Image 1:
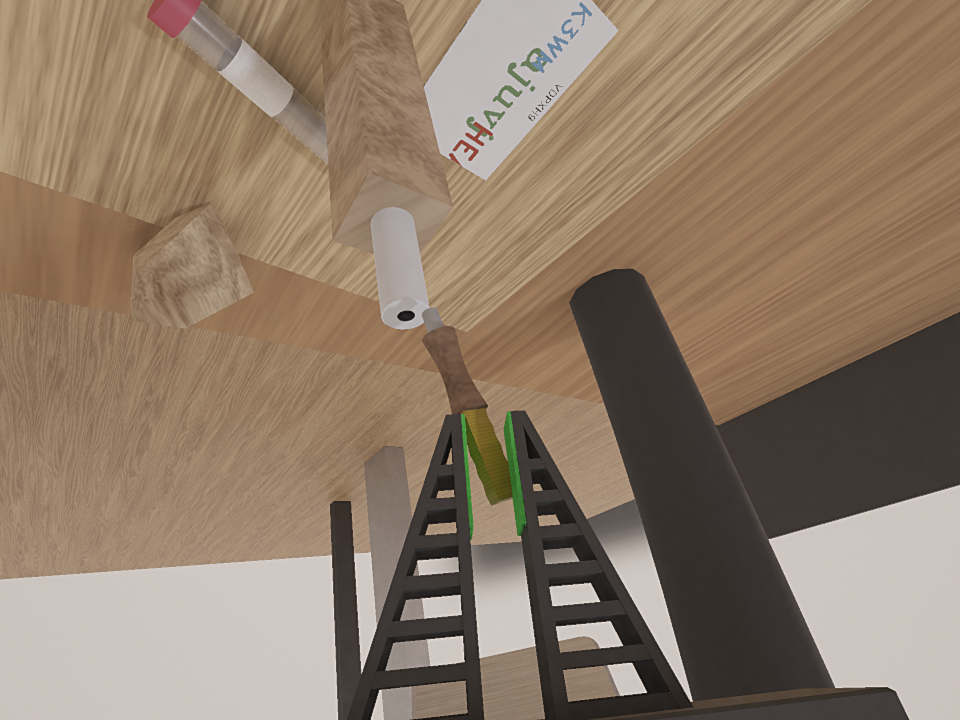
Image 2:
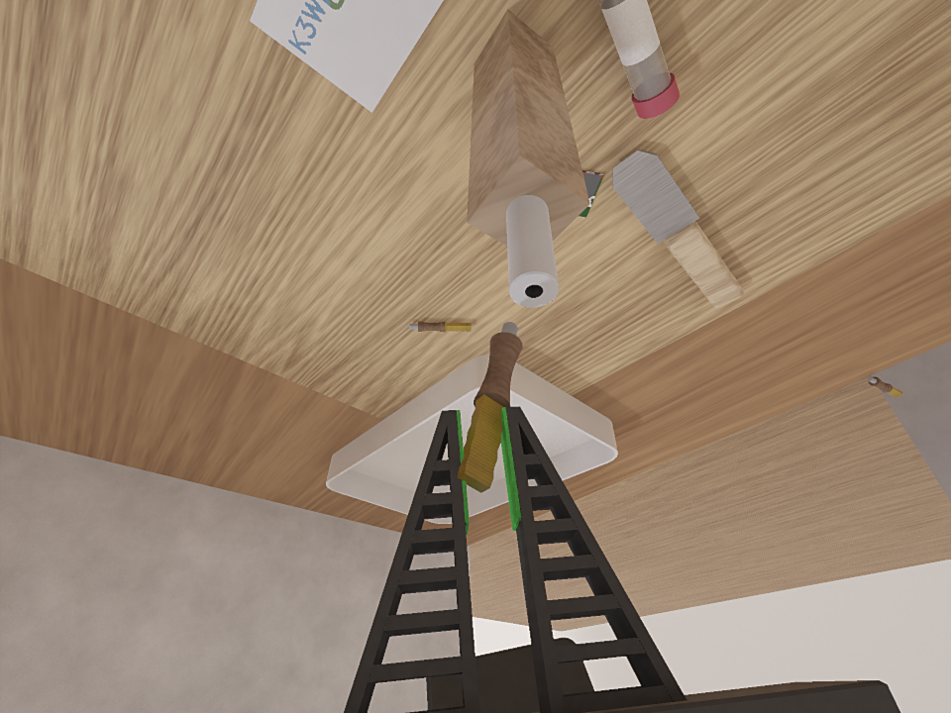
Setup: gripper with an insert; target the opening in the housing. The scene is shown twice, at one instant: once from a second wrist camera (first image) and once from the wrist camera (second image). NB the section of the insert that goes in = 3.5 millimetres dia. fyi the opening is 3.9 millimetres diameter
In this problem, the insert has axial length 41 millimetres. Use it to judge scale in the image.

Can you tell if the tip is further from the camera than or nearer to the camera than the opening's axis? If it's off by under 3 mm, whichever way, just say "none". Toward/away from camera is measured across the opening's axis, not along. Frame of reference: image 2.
further
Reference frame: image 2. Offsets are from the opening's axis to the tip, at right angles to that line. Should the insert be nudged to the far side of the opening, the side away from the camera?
No
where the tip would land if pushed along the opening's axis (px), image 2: (509,311)
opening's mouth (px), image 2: (534,291)
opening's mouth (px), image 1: (406,315)
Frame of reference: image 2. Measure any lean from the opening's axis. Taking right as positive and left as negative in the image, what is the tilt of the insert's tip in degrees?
10°
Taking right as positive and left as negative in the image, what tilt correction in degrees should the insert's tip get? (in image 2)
-10°
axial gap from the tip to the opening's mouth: 4.9 mm
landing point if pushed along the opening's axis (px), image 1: (426,294)
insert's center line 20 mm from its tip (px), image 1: (463,396)
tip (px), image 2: (510,327)
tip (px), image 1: (429,312)
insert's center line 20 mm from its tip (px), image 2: (494,391)
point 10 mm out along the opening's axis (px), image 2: (537,324)
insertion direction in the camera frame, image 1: [-0.20, -0.84, 0.50]
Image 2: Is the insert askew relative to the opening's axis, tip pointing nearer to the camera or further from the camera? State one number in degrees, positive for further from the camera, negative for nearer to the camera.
+8
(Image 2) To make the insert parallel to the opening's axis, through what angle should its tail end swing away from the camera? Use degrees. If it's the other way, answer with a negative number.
+8
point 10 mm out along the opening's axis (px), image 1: (411,353)
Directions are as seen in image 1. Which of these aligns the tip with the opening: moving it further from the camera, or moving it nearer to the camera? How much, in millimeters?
further, 6.6 mm
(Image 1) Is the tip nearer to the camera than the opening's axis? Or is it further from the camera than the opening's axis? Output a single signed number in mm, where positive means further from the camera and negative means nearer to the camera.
-6.6
